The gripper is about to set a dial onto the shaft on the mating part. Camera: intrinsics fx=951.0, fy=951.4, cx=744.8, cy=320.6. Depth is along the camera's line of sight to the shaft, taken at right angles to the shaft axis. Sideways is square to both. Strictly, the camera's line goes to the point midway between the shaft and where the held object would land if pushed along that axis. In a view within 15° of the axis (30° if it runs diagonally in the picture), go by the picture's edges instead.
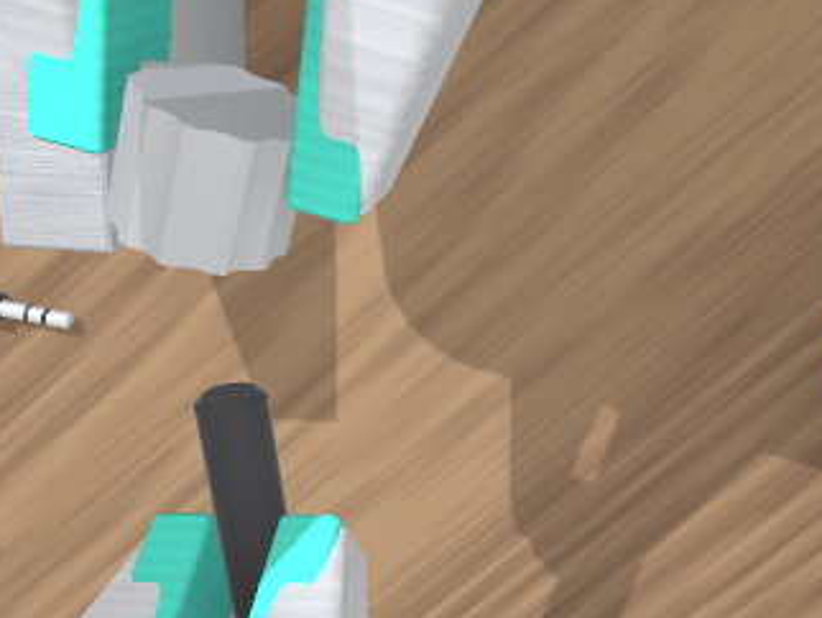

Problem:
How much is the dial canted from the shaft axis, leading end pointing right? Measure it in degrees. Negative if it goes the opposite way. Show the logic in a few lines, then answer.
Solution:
Leading end at (200, 228)
10 mm back along its center line: (219, 142)
If it were straight, that would be at (183, 129)
The difference has a component of 33.1 px right
At about 11.75 px/mm, that's 33.1 / 11.75 = 2.8 mm
Its back end leans asin(2.8 / 10) = 16° that way, so its leading end points left
So: -16

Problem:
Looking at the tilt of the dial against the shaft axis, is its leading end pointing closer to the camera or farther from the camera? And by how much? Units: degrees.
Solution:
Farther, 19°

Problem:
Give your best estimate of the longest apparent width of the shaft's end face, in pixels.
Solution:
56 px

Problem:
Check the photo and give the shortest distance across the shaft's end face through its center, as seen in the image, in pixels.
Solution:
19 px

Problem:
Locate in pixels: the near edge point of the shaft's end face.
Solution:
(231, 402)

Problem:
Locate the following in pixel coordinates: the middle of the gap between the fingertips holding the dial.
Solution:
(223, 164)

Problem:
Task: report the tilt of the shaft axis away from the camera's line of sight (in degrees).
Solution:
67°

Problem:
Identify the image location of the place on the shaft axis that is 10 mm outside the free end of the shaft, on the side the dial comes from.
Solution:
(214, 305)

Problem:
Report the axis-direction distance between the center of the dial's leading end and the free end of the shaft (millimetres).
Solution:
18.2 mm

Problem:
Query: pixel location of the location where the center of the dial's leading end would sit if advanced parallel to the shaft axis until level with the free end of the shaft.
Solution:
(230, 392)

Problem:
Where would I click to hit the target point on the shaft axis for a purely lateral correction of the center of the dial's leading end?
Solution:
(200, 228)
